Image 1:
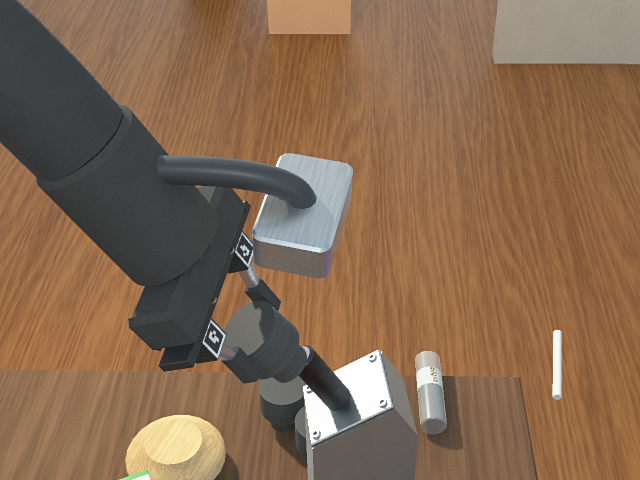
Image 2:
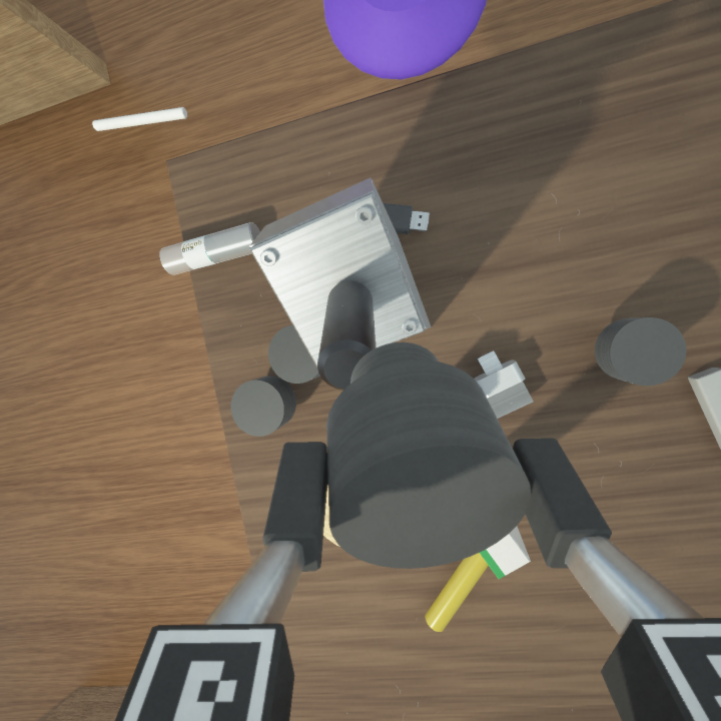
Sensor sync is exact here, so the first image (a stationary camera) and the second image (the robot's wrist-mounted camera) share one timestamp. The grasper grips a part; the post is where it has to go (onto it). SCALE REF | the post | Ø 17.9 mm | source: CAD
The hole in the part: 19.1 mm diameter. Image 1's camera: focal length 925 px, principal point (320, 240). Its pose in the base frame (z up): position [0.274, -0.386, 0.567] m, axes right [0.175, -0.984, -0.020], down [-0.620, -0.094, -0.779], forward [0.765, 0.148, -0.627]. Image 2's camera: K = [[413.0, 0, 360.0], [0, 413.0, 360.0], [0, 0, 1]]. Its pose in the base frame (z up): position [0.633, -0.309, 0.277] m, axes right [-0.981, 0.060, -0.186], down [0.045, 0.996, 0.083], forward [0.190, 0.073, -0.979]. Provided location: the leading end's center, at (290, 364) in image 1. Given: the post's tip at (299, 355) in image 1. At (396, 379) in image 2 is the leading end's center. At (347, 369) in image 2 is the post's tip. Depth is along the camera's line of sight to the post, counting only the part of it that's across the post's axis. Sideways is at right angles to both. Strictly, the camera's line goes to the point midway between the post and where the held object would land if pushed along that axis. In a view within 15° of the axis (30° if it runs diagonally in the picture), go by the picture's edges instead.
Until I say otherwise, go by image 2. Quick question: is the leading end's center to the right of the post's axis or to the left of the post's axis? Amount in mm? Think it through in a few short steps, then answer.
Leading end at (396, 379), post at (347, 369)
Gap along the axis ≈ 9.9 mm
Pushed straight on, it lands at (393, 360)
Its miss has a component of 46.7 px to the right
Scale that way ≈ 3.42 px/mm
Offset = 46.7 / 3.42 = 13.7 mm
Answer: right, 13.7 mm
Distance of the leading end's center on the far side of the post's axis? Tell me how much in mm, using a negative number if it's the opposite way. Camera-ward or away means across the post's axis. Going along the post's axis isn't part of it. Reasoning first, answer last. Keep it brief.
Image 2: leading end at (396, 379), post at (347, 369)
Image 1: leading end at (290, 364), post at (299, 355)
Let g be the gap along the axis, d the offset away from image 2's camera, and s the offset to the right in image 2
s ≈ 13.6 mm
In image 2 it looks 2.1 mm out along the axis: 0.55 g + 0.83 d - 0.09 s = 2.1
In image 1 it looks -7.6 mm across the axis (right is positive): -0.72 d - 0.69 s = -7.6
Solving: g = 9.8 mm, d = -2.5 mm
Answer: -2.5
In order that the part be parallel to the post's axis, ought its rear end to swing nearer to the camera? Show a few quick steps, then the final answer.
Leading end at (396, 379)
30 mm back along its center line: (418, 468)
If it were straight, that would be at (407, 461)
The difference has a component of 7.7 px further from the camera
At about 3.42 px/mm, that's 7.7 / 3.42 = 2.3 mm
Its rear end leans asin(2.3 / 30) = 4° that way, so its leading end points nearer to the camera
Answer: yes
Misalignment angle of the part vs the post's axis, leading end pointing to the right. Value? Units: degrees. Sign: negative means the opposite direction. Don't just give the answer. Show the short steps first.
Leading end at (396, 379)
30 mm back along its center line: (418, 468)
If it were straight, that would be at (407, 461)
The difference has a component of 11.2 px to the right
At about 4.78 px/mm, that's 11.2 / 4.78 = 2.3 mm
Its rear end leans asin(2.3 / 30) = 4° that way, so its leading end points to the left
Answer: -4
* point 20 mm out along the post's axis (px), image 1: (282, 336)
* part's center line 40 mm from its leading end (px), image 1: (248, 330)
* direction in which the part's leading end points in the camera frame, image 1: [0.57, 0.56, 0.60]
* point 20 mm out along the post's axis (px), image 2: (345, 413)
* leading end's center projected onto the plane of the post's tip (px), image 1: (298, 373)
